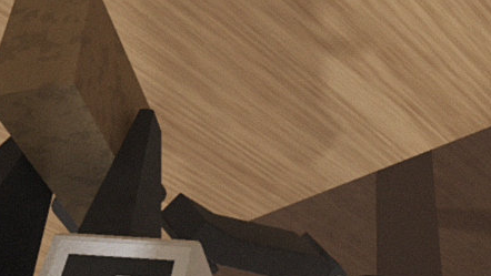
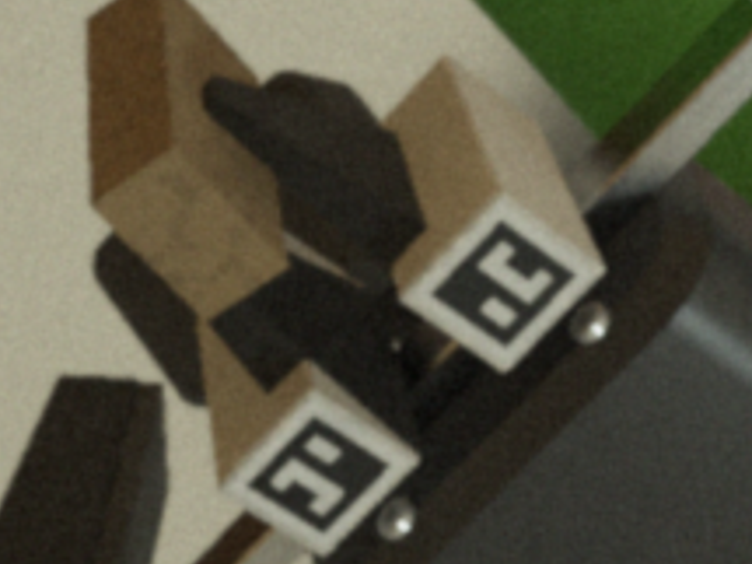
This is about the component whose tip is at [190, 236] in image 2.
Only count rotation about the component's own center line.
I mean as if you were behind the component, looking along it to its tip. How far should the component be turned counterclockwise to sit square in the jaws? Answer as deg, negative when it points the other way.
-12

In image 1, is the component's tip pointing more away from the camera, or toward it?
away

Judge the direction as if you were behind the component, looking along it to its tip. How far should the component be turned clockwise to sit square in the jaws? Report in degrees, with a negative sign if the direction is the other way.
12

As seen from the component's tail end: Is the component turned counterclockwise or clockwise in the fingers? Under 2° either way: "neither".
counterclockwise
